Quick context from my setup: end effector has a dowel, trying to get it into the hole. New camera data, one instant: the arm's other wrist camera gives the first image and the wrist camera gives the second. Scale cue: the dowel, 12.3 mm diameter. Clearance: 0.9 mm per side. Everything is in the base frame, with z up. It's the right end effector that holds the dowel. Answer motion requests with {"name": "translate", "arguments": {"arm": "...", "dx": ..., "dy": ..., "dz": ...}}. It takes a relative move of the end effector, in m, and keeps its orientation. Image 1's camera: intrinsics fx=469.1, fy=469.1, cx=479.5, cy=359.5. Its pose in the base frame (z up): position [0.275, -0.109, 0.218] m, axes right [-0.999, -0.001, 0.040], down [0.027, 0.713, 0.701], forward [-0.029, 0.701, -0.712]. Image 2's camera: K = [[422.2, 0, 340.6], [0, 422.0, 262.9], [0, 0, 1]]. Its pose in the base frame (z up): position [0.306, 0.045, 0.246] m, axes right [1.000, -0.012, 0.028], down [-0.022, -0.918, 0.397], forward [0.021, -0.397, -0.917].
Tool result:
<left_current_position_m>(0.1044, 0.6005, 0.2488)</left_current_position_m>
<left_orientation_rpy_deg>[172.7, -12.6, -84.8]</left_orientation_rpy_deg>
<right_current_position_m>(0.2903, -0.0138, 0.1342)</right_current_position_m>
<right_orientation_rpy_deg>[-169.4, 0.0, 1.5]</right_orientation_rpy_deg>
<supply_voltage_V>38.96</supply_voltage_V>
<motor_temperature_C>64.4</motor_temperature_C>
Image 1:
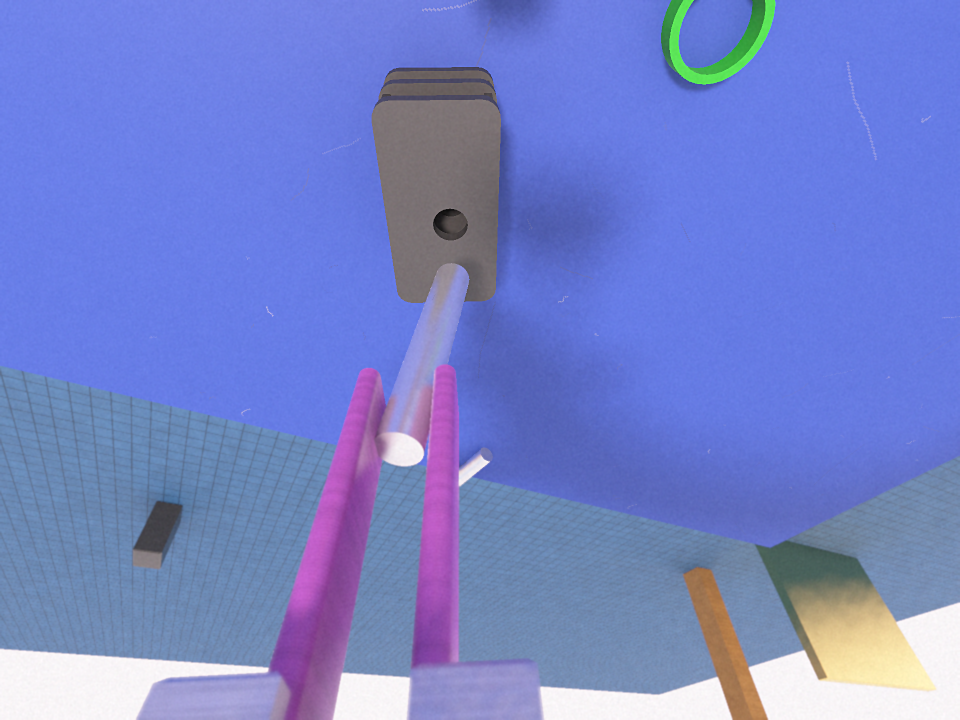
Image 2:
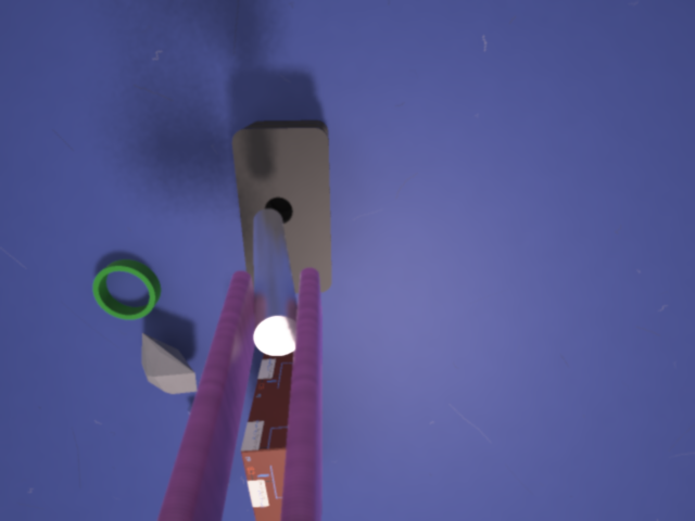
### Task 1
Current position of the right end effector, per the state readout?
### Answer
(0.2903, -0.0138, 0.1342)
